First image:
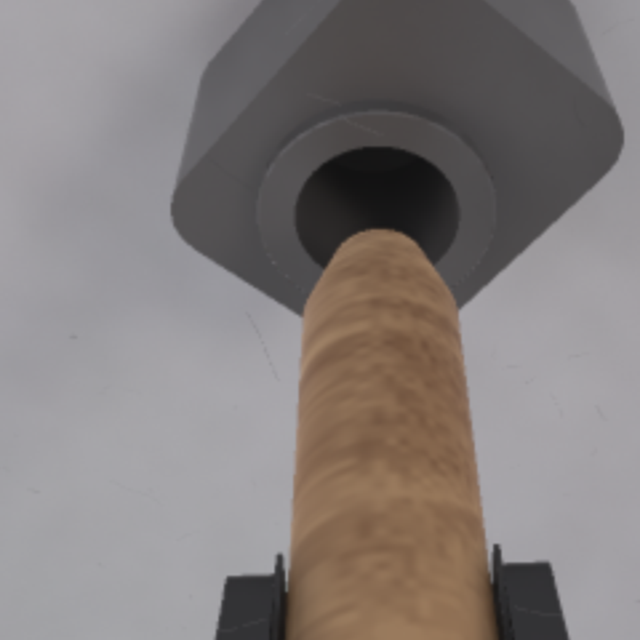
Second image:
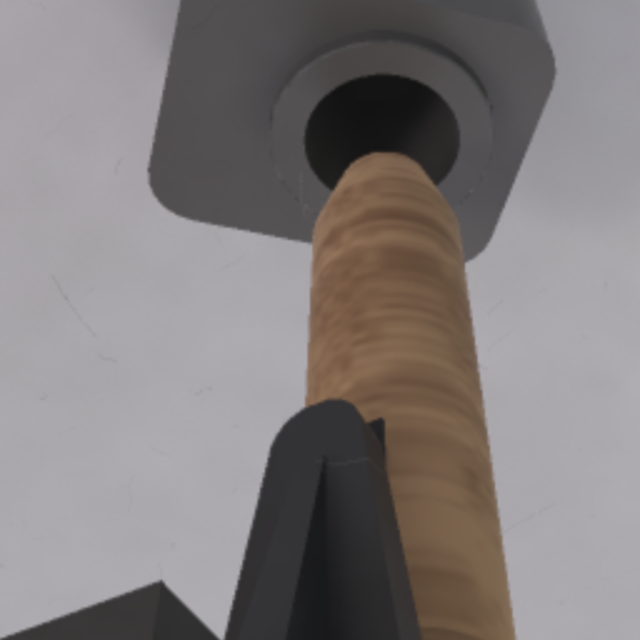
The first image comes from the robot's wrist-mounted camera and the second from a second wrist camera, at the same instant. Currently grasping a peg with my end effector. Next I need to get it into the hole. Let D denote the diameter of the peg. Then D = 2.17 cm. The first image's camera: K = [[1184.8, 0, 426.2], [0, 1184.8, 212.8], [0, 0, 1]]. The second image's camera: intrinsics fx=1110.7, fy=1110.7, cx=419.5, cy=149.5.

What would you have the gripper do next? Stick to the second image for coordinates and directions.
It's lined up and straight, so guide it straight in.
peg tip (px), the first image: [379, 268]
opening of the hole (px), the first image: [377, 218]
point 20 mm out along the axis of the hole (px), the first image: [379, 293]
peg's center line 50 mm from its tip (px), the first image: [387, 525]
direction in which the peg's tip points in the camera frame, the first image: [-0.05, -0.54, 0.84]
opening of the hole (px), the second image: [382, 142]
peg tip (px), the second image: [384, 189]
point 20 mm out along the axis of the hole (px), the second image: [385, 212]
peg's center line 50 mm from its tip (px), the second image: [395, 428]
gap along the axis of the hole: 14 mm
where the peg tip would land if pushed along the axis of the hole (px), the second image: [382, 142]
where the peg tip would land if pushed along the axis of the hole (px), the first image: [377, 218]
